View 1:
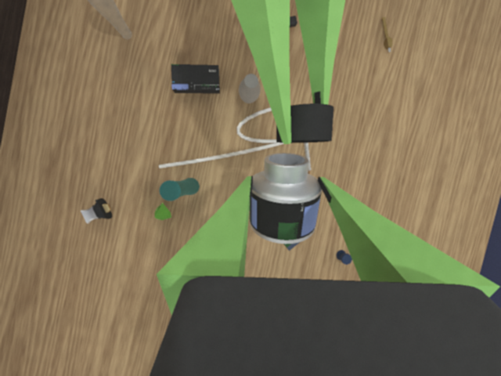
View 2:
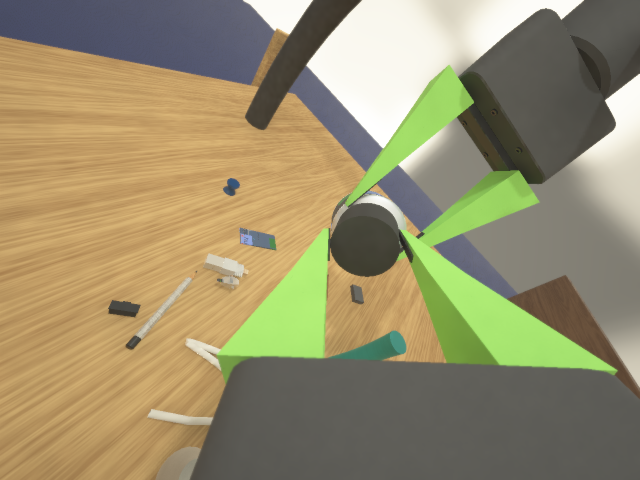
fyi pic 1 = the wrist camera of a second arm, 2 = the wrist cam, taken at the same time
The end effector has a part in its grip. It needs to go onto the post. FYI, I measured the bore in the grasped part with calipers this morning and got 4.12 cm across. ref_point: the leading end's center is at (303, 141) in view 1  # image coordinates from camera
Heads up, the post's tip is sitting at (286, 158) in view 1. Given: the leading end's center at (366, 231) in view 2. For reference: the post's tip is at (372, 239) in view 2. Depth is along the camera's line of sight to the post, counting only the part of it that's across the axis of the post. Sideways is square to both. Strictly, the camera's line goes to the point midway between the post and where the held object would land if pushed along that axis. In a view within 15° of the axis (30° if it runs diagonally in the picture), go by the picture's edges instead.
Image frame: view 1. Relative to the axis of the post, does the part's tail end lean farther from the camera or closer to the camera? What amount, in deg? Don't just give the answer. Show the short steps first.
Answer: If it were straight, the part would be seen about 77° from end-on
It's seen about 93° from end-on
Its tail end leans 93 - 77 = 16° farther from the camera, so its leading end points closer to the camera
=> farther, 16°
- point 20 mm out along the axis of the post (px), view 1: (288, 136)
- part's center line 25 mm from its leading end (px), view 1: (304, 110)
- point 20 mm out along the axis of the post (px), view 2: (376, 247)
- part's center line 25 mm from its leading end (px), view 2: (363, 247)
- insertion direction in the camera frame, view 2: [0.05, -0.28, 0.96]
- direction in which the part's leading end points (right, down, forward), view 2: [0.24, -0.45, 0.86]
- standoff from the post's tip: 15.5 mm
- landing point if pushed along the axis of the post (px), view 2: (364, 226)
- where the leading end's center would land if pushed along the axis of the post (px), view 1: (301, 159)
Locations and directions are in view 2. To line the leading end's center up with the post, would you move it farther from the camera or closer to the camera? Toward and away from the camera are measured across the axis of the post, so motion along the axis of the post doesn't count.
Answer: farther
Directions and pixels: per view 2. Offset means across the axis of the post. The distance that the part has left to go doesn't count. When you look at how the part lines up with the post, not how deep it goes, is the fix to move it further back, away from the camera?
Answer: Yes
